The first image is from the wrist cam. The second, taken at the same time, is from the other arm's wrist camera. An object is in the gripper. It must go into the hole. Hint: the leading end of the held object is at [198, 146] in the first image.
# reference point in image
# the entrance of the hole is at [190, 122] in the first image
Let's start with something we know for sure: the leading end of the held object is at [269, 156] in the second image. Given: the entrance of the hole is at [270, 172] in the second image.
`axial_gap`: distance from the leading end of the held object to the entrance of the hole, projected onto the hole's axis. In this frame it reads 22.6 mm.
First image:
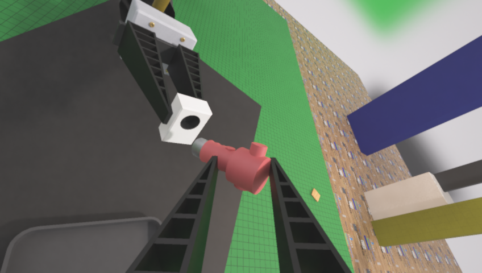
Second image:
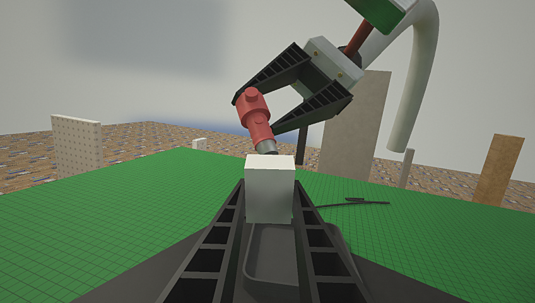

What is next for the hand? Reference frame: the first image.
Swing the object's back end 34° left and 11° away from the camera, pivoting on its tip. Shift the object 0.6 mm right and 1.9 mm towards the camera. Then guide it straight in.
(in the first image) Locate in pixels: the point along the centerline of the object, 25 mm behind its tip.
[225, 159]
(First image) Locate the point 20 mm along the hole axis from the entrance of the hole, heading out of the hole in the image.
[197, 142]
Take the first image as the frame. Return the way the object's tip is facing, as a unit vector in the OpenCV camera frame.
[-0.82, -0.31, 0.47]
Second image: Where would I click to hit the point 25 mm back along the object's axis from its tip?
[259, 128]
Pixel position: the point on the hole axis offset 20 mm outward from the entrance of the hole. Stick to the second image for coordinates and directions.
[270, 155]
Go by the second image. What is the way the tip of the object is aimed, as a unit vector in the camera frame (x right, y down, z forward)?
[0.30, 0.81, -0.50]
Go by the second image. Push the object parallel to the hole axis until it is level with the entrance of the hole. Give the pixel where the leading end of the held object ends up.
[269, 174]
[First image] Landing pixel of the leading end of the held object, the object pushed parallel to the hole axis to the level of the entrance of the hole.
[190, 124]
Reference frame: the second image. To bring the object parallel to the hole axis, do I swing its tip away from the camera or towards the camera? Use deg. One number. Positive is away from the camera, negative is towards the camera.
-31
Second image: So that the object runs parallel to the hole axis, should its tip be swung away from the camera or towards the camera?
Towards
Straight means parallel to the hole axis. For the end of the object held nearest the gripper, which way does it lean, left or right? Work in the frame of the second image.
left
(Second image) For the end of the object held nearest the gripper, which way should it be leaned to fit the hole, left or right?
right
